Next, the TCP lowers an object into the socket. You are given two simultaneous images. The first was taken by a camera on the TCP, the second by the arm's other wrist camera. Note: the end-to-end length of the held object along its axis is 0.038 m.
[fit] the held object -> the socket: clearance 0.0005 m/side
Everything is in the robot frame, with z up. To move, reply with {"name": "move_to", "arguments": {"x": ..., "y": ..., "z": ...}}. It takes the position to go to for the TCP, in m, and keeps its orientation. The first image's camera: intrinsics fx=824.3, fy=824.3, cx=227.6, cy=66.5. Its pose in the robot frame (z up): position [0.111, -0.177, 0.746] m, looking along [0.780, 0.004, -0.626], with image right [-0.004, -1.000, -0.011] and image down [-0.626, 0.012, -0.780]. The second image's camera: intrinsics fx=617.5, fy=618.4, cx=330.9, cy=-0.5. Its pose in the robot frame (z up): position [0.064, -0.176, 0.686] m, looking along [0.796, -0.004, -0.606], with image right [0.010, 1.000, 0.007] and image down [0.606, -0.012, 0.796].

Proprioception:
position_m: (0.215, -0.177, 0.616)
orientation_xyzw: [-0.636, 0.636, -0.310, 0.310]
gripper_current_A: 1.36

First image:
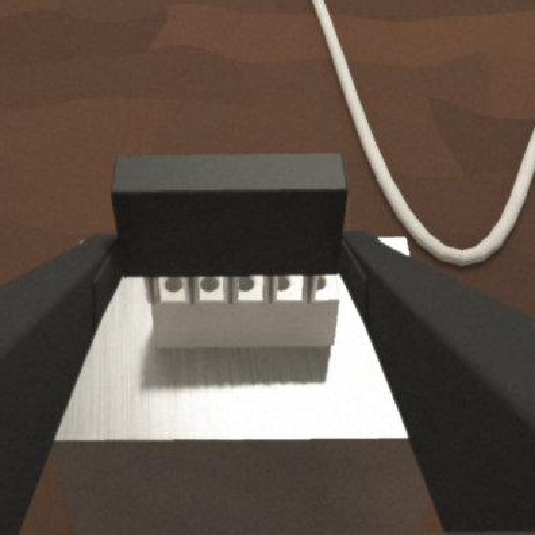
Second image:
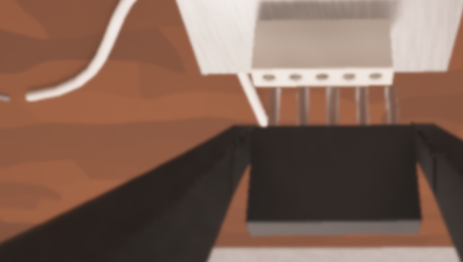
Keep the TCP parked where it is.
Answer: {"name": "move_to", "arguments": {"x": 0.215, "y": -0.177, "z": 0.616}}

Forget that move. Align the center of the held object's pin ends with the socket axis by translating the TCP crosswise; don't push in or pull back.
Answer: {"name": "move_to", "arguments": {"x": 0.226, "y": -0.180, "z": 0.616}}
